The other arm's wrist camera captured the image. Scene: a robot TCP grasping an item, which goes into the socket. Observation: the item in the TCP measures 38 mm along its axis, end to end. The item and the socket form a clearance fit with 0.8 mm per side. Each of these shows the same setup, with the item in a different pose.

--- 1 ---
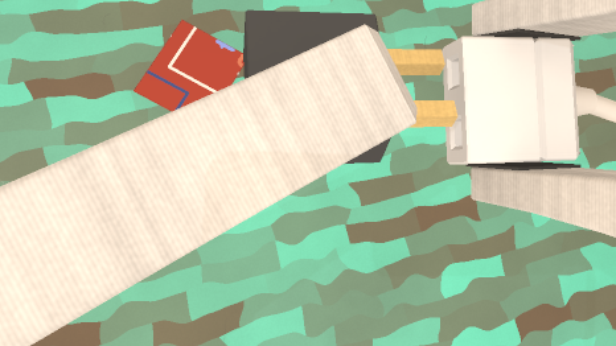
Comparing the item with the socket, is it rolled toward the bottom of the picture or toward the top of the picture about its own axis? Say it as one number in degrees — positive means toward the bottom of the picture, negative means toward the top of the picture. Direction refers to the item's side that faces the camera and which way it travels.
-28
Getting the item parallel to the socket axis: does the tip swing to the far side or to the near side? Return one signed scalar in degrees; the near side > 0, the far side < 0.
+1
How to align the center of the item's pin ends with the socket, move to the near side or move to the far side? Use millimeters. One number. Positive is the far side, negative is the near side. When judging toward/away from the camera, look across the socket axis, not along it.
+1.0
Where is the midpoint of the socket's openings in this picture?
(454,102)
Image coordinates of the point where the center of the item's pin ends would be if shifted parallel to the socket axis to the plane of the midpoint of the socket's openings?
(456,87)
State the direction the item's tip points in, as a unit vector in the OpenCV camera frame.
[0.96, -0.01, 0.26]
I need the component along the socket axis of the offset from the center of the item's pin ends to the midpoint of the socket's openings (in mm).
1.9 mm

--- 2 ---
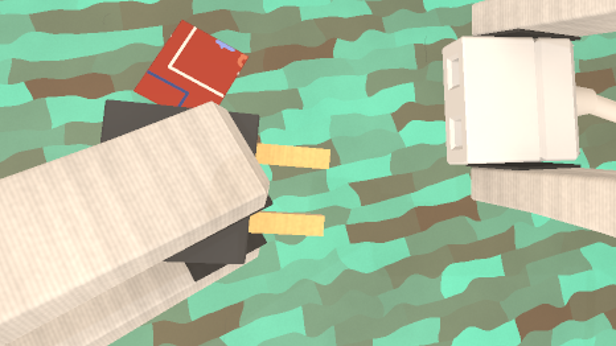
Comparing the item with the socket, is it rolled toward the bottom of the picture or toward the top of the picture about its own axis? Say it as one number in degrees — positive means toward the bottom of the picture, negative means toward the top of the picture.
+1
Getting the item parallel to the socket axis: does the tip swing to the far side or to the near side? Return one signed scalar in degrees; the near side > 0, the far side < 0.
+3
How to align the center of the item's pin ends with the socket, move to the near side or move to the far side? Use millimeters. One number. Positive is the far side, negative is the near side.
+0.9
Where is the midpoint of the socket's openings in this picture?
(454,102)
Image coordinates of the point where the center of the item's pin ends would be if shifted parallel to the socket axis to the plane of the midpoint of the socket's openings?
(458,186)
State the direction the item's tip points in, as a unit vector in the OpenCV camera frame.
[0.95, 0.10, 0.29]
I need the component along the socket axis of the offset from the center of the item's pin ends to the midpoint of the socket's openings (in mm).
26.1 mm

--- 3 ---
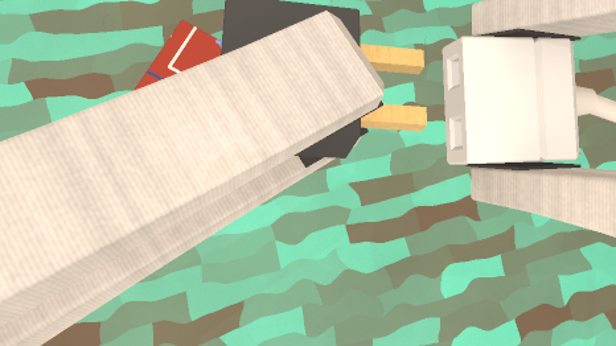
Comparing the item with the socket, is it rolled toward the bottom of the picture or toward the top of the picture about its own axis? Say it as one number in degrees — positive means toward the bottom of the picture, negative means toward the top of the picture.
-16
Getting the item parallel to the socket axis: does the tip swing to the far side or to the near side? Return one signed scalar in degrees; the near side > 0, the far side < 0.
0
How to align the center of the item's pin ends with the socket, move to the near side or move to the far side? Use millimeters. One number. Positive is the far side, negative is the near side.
+0.3
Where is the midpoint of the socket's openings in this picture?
(454,102)
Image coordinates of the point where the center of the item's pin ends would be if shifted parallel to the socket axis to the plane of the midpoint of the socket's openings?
(454,90)
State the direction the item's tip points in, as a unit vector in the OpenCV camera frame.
[0.97, 0.07, 0.24]
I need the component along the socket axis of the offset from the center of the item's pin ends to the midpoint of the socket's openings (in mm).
6.6 mm

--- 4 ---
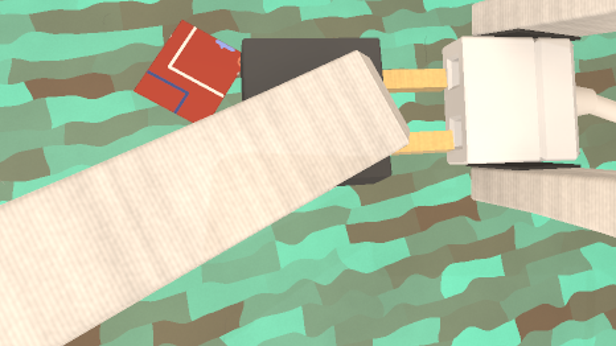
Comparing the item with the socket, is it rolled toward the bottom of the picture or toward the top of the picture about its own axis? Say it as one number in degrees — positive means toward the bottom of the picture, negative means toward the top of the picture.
-7
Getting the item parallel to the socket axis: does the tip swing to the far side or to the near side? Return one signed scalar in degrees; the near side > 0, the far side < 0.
+1
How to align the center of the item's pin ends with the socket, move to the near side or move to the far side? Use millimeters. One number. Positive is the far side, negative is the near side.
+2.5
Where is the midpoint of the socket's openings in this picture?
(454,102)
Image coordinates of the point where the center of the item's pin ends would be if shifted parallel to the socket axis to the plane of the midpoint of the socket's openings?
(458,110)
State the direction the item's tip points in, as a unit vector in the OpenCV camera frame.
[0.97, -0.04, 0.26]
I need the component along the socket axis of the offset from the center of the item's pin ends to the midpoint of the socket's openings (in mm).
2.5 mm

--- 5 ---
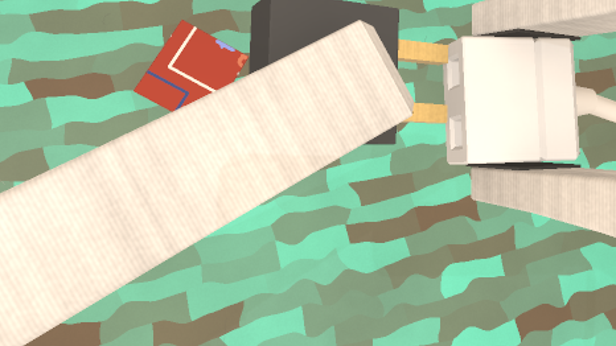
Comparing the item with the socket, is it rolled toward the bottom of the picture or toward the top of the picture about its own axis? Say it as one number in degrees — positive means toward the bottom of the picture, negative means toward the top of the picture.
+2
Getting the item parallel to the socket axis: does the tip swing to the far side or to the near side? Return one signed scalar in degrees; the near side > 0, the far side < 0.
+12
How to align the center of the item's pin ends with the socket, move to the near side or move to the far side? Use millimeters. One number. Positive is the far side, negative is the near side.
-3.9
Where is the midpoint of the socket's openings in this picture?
(454,102)
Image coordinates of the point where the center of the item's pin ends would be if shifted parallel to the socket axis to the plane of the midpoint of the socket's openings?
(447,84)
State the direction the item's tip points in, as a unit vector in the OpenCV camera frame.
[0.89, 0.06, 0.45]
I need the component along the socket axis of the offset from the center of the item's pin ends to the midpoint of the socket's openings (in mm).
1.0 mm

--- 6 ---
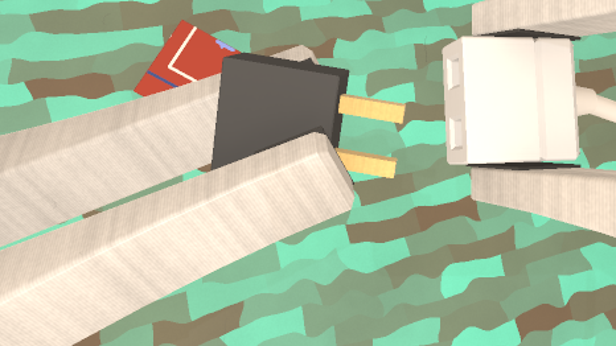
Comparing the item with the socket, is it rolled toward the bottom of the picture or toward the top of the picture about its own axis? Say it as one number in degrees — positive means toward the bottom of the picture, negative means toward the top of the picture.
+16
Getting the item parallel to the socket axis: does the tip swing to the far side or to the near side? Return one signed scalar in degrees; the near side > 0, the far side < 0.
-18
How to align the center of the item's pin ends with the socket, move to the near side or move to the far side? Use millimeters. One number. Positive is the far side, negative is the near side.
-12.6
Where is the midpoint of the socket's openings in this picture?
(454,102)
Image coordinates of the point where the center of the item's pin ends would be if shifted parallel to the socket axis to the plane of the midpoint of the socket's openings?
(434,140)
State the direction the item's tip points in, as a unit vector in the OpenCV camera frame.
[0.98, 0.17, -0.07]
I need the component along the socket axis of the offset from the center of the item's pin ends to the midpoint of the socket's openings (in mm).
7.8 mm

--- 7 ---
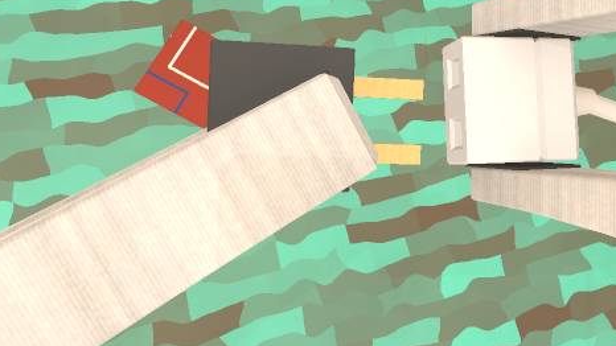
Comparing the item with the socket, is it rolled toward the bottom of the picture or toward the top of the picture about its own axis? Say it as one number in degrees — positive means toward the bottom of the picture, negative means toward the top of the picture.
+6
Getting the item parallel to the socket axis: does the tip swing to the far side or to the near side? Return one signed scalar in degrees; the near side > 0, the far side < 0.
-3
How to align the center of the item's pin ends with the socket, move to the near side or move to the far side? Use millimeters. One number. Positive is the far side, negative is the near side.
+3.6
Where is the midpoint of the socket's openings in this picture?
(454,102)
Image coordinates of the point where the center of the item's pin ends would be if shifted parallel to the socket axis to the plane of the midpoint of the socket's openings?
(461,121)
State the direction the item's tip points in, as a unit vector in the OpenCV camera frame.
[0.98, 0.04, 0.20]
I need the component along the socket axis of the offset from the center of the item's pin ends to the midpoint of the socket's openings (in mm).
8.3 mm

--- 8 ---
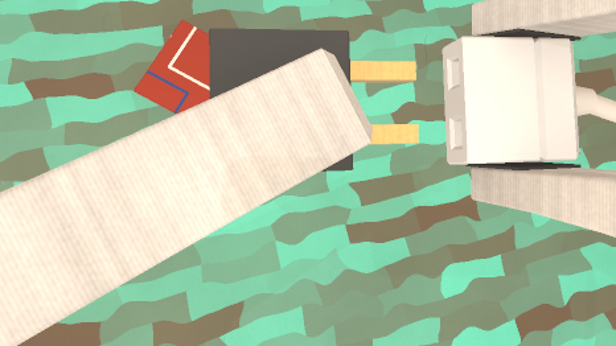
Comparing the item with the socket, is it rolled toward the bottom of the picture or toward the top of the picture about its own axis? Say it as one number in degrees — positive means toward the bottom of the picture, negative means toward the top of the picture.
0
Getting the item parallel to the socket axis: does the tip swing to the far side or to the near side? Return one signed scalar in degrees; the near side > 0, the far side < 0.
0
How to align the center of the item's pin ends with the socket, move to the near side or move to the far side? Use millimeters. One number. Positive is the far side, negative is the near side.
0.0
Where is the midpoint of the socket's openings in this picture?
(454,102)
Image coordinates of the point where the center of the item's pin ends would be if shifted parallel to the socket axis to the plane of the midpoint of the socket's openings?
(454,102)
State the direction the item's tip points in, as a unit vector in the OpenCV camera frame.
[0.97, -0.01, 0.25]
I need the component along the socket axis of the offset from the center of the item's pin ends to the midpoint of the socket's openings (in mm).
8.1 mm
